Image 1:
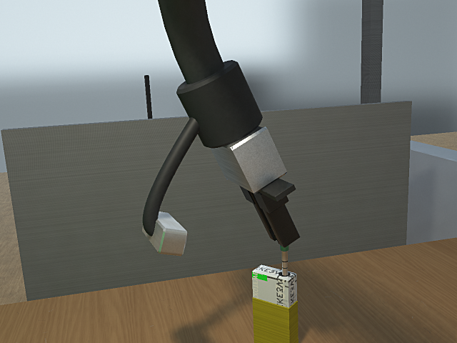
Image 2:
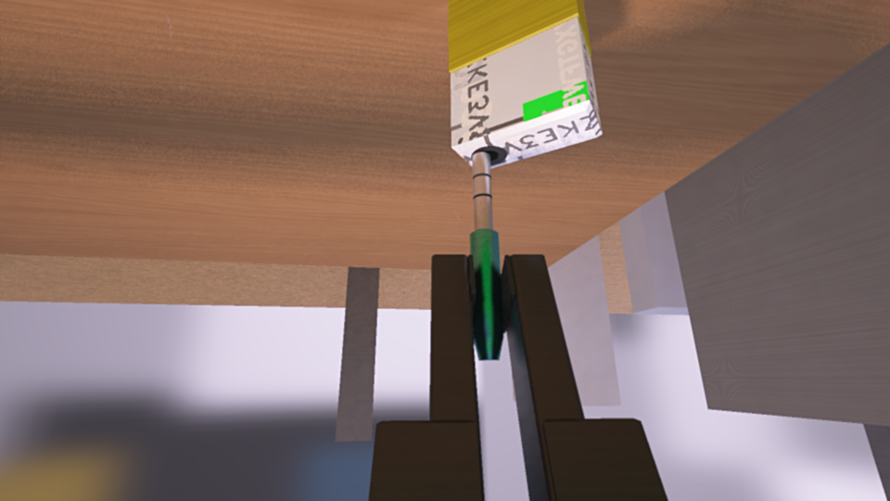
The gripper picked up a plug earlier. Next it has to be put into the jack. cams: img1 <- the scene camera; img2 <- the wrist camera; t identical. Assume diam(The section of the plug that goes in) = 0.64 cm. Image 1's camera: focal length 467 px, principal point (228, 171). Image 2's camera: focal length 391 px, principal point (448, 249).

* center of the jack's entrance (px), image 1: (284, 274)
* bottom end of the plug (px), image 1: (285, 275)
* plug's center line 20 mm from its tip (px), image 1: (284, 258)
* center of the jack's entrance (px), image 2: (489, 155)
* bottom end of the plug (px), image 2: (481, 154)
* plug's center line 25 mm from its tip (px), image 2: (483, 220)
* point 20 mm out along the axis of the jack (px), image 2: (491, 207)
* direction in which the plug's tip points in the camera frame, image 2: [-0.01, -0.95, 0.31]
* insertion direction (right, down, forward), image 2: [-0.01, -0.95, 0.31]
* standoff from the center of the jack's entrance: 0.1 mm
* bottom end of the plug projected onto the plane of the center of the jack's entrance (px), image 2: (481, 154)
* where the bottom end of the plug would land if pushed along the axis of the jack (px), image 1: (285, 275)

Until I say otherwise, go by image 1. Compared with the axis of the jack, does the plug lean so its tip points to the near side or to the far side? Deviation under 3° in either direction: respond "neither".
neither

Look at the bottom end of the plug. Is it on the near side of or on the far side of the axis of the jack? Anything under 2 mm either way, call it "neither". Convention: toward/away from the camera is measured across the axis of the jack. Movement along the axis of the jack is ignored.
near side

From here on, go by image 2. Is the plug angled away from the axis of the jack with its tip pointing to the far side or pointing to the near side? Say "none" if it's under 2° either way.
none
